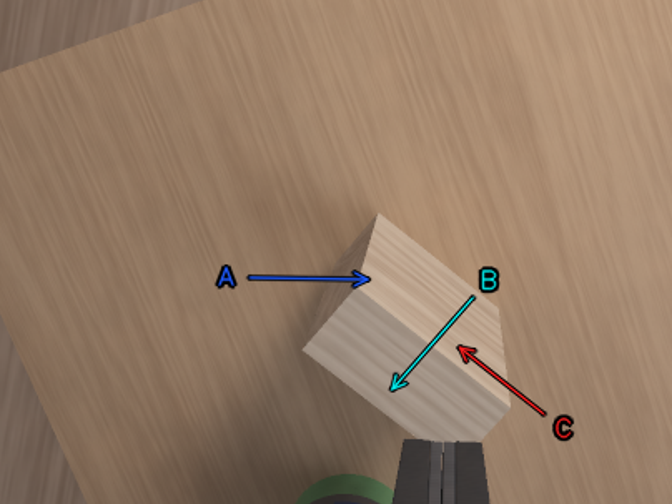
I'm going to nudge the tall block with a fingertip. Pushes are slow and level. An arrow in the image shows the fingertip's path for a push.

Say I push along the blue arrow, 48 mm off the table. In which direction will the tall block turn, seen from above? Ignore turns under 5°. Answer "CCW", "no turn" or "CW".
CW
